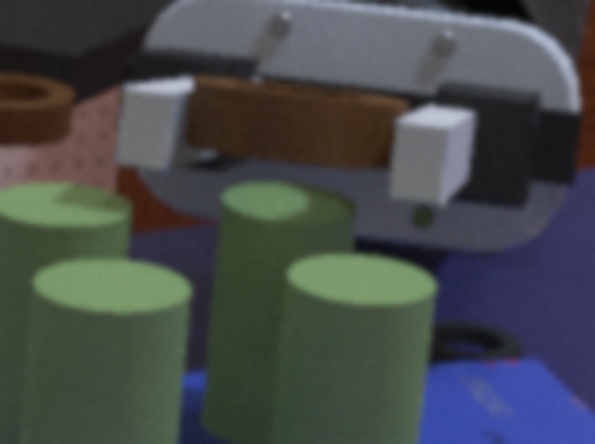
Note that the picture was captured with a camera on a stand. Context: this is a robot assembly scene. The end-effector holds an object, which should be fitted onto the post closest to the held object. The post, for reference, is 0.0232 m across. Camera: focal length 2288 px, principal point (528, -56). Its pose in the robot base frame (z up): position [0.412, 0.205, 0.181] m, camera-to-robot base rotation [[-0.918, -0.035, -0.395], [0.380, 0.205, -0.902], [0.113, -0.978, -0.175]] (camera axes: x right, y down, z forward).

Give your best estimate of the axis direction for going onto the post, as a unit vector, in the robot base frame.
[0.00, 0.00, -1.00]
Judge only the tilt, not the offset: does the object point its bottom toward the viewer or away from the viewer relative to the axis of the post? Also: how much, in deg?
12 deg toward
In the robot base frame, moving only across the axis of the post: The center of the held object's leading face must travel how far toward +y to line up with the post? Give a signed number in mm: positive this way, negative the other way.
-1.3
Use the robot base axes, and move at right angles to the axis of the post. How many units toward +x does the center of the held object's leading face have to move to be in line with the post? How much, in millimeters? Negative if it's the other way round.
-0.6
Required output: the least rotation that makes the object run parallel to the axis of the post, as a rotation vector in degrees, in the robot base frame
[-11, 5, 0]
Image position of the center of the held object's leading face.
(293, 155)
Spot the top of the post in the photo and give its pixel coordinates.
(289, 201)
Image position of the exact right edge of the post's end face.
(357, 207)
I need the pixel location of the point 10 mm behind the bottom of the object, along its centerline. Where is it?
(300, 97)
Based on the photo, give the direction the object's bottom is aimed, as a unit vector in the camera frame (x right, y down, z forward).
[-0.12, 0.99, -0.03]
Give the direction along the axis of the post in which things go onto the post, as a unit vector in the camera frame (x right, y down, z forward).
[-0.11, 0.98, 0.17]
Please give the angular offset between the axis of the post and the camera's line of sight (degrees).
73
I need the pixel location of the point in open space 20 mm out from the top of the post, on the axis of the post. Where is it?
(301, 89)
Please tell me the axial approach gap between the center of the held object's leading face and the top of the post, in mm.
8.7
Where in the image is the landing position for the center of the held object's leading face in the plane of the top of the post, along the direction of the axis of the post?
(288, 204)
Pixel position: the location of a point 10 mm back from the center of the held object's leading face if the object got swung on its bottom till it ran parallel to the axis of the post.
(298, 99)
